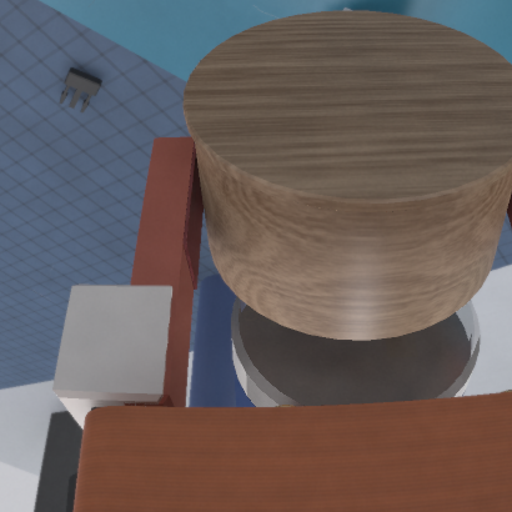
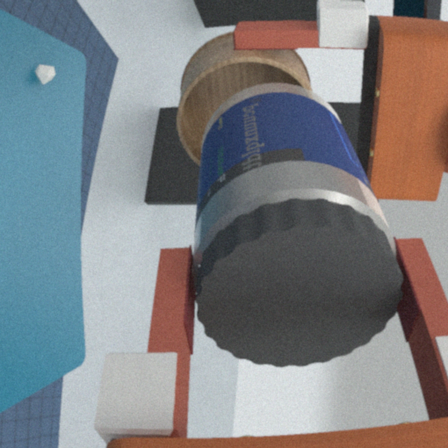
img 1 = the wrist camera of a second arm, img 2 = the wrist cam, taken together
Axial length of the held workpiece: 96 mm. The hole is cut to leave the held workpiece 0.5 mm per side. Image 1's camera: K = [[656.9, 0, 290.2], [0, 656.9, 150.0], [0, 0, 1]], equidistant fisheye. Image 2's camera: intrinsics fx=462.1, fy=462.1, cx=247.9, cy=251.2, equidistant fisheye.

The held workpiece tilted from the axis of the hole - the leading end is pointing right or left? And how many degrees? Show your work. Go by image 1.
Leading end at (358, 315)
30 mm back along its center line: (347, 380)
If it were straight, that would be at (352, 379)
The difference has a component of 4.5 px left
At about 3.44 px/mm, that's 4.5 / 3.44 = 1.3 mm
Its back end leans asin(1.3 / 30) = 2° that way, so its leading end points right
Answer: 2° right
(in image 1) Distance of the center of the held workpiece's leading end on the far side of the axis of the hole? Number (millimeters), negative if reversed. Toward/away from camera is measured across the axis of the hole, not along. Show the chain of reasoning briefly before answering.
Image 1: leading end at (358, 315), hole at (353, 224)
Image 2: leading end at (273, 147), hole at (248, 124)
Let g be the gap along the axis, d the offset away from image 1's camera, and s the offset to the right in image 1
s ≈ 3.0 mm
In image 1 it looks 23.4 mm out along the axis: 0.73 g - 0.69 d + 0.01 s = 23.4
In image 2 it looks 10.9 mm across the axis (right is positive): -0.99 d + 0.15 s = 10.9
Solving: g = 22.0 mm, d = -10.6 mm
Answer: -10.6
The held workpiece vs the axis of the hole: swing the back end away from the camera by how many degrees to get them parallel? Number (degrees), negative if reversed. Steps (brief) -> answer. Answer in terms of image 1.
Leading end at (358, 315)
30 mm back along its center line: (347, 380)
If it were straight, that would be at (352, 379)
The difference has a component of 1.5 px towards the camera
At about 2.83 px/mm, that's 1.5 / 2.83 = 0.5 mm
Its back end leans asin(0.5 / 30) = 1° that way, so its leading end points away from the camera
Answer: 1
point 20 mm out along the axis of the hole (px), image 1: (349, 279)
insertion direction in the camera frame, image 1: [-0.02, -0.80, -0.60]
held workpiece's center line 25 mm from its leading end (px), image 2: (279, 177)
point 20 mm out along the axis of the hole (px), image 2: (249, 144)
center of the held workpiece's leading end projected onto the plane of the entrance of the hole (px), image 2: (270, 125)
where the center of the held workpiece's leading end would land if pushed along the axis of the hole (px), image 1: (363, 256)
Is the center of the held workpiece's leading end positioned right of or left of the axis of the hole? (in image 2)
right
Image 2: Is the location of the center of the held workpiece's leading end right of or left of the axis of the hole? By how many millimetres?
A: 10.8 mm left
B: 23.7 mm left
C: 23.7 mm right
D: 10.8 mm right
D
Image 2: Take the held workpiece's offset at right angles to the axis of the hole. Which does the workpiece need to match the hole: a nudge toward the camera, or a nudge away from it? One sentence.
It needs a nudge toward the camera.
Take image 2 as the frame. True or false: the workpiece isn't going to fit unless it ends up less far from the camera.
True
